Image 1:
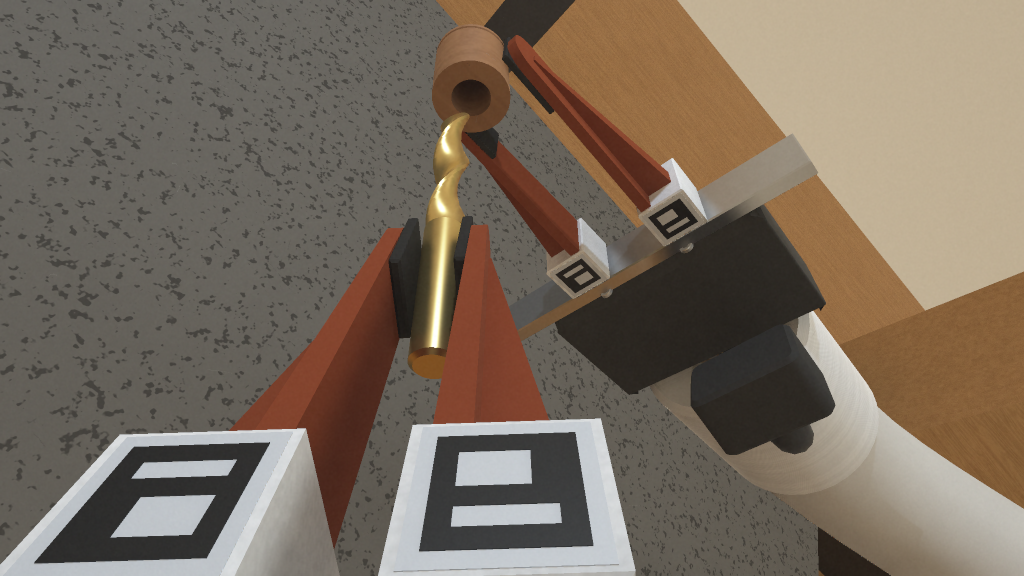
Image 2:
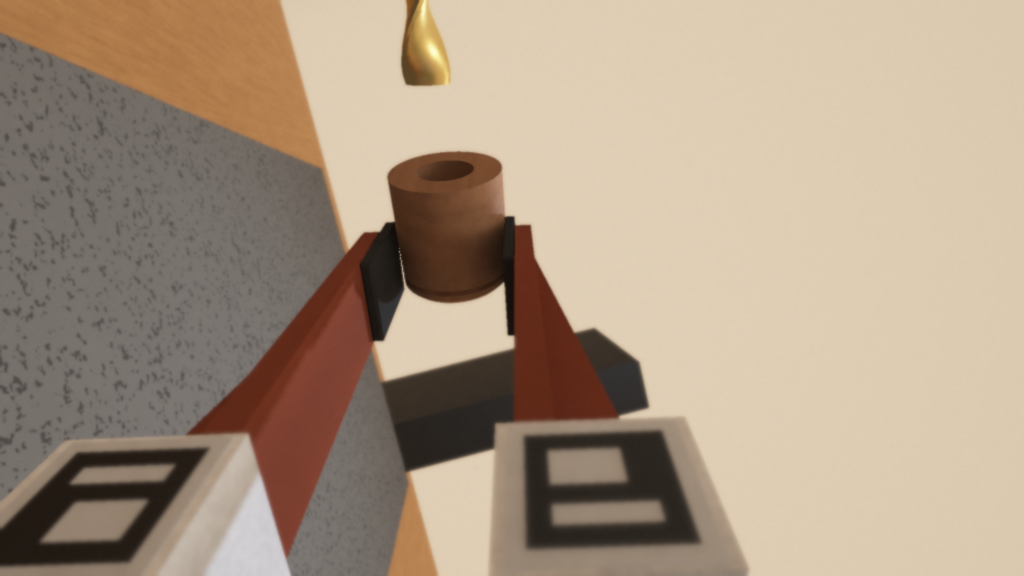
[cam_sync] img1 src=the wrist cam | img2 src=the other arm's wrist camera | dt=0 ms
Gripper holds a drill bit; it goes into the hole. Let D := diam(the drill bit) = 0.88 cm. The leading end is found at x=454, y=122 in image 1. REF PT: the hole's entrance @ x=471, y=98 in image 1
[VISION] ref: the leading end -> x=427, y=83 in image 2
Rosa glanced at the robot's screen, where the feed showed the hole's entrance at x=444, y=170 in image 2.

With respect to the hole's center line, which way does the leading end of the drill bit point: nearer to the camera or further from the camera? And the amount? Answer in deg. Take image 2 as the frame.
Nearer, 1°
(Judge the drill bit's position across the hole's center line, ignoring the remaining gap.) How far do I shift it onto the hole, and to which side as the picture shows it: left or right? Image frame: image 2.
1.2 mm to the right
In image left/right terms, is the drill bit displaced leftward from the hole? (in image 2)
Yes
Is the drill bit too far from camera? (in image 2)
Yes
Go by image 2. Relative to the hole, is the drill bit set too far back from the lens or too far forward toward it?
Too far back from the lens, 4.2 mm.
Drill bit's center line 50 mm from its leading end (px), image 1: x=443, y=253
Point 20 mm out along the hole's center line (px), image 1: x=470, y=137
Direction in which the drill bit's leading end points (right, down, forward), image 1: [-0.02, -0.72, 0.69]
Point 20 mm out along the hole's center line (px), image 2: x=432, y=60
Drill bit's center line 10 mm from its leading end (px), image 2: x=420, y=24
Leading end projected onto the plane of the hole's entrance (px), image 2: x=437, y=163
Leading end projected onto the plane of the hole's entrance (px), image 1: x=456, y=92
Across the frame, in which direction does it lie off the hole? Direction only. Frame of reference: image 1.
left
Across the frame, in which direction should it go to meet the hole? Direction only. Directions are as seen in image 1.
right
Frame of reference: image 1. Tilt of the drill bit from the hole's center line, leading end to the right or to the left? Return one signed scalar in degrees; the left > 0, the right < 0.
-1
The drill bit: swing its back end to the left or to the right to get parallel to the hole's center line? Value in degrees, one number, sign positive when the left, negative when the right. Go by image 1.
-1
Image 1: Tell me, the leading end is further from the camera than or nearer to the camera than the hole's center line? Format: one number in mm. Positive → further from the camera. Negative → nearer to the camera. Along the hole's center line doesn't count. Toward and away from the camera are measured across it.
-1.4
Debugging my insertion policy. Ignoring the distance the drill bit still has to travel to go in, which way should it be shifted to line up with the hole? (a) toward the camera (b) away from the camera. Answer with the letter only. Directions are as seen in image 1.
b
